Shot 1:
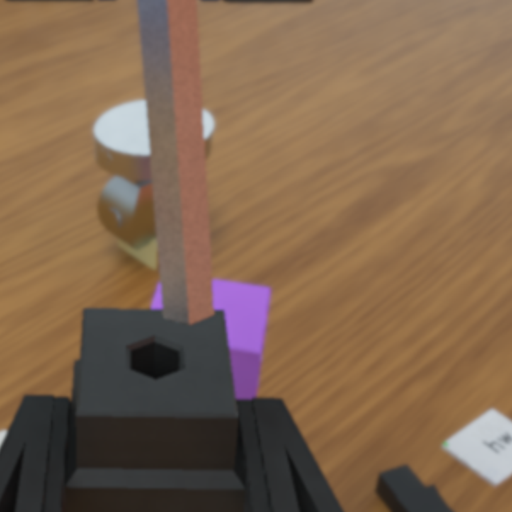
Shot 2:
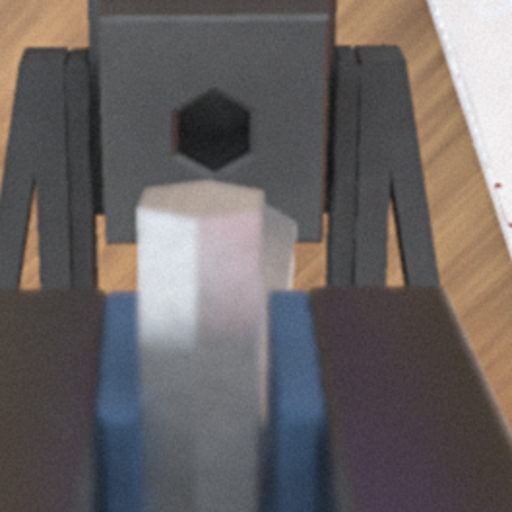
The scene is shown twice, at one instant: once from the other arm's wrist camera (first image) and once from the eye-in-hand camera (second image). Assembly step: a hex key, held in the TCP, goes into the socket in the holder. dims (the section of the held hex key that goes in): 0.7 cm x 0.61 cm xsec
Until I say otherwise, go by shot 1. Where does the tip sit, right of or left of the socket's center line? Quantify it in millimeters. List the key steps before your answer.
Tip at (188,311), socket at (155,357)
Gap along the axis ≈ 11.7 mm
Pushed straight in, it lands at (184,384)
Its miss has a component of 30.2 px right
Scale that way ≈ 7.77 px/mm
Offset = 30.2 / 7.77 = 3.9 mm
=> 3.9 mm right
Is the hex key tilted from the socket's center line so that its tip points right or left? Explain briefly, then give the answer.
Tip at (188,311)
30 mm back along its center line: (172,77)
If it were straight, that would be at (199,86)
The difference has a component of 28.0 px left
At about 9.37 px/mm, that's 28.0 / 9.37 = 3.0 mm
Its rear end leans asin(3.0 / 30) = 6° that way, so its tip points right
=> right
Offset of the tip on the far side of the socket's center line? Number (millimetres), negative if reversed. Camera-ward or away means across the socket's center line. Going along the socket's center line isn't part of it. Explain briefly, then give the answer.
Shot 1: tip at (188,311), socket at (155,357)
Shot 2: tip at (259,239), socket at (214,134)
Let g be the gap along the axis, d the offset away from shot 1's camera, and s the offset to the right in shot 1
s ≈ 3.9 mm
In shot 1 it looks 5.6 mm out along the axis: 0.76 g + 0.65 d - 0.01 s = 5.6
In shot 2 it looks 8.8 mm out along the axis: 0.33 g - 0.94 d + 0.1 s = 8.8
Solving: g = 11.6 mm, d = -4.9 mm
=> -4.9
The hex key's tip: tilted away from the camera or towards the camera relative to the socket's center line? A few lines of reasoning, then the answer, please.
Tip at (188,311)
30 mm back along its center line: (172,77)
If it were straight, that would be at (199,86)
The difference has a component of 10.0 px away from the camera
At about 4.01 px/mm, that's 10.0 / 4.01 = 2.5 mm
Its rear end leans asin(2.5 / 30) = 5° that way, so its tip points towards the camera
=> towards
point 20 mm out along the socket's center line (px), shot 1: (159,230)
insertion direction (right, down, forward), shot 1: [0.00, 0.86, 0.51]
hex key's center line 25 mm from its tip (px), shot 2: (239,345)
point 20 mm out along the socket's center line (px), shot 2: (218,220)
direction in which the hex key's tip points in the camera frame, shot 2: [0.09, -0.40, 0.91]
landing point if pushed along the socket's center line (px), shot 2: (254,188)
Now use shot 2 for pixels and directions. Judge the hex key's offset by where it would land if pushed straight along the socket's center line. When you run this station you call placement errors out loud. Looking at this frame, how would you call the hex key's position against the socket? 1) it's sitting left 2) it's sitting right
2
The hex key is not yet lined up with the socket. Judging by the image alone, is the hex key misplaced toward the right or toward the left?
Toward the right
